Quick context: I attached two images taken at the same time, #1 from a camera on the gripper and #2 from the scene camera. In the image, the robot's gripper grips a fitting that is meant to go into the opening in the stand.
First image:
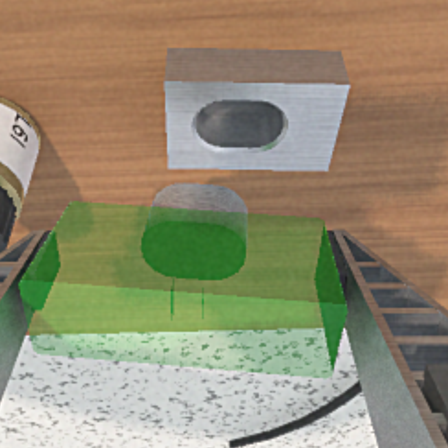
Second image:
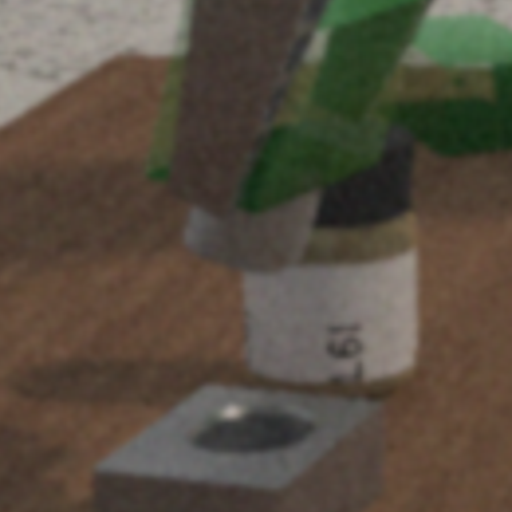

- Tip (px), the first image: (199, 210)
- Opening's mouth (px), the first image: (239, 127)
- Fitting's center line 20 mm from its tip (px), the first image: (191, 262)
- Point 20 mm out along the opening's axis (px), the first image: (242, 182)
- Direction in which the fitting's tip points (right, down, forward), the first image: [0.09, -0.57, 0.82]
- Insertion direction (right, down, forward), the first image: [0.01, -0.76, 0.65]
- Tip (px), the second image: (242, 252)
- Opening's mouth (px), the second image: (253, 428)
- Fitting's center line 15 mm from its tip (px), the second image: (268, 156)
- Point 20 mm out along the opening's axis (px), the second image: (253, 299)
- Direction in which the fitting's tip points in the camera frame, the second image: [-0.23, 0.87, 0.44]
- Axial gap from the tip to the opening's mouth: 24.2 mm
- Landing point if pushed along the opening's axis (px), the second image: (243, 406)
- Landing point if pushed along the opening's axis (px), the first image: (200, 143)

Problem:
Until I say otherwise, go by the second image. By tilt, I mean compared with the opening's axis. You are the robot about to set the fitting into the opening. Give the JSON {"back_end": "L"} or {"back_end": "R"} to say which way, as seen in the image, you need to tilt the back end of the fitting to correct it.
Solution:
{"back_end": "L"}

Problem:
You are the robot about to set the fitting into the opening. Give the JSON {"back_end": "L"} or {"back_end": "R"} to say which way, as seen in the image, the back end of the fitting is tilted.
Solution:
{"back_end": "R"}

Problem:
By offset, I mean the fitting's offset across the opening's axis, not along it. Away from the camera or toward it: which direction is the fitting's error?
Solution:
Away from the camera.

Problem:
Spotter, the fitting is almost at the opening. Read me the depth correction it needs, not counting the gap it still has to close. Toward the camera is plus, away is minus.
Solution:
+11.5 mm

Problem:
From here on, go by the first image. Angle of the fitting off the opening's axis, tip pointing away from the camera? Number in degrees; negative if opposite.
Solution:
14.9

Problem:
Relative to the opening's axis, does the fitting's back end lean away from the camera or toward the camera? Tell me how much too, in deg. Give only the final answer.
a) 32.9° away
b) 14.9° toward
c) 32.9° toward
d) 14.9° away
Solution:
b
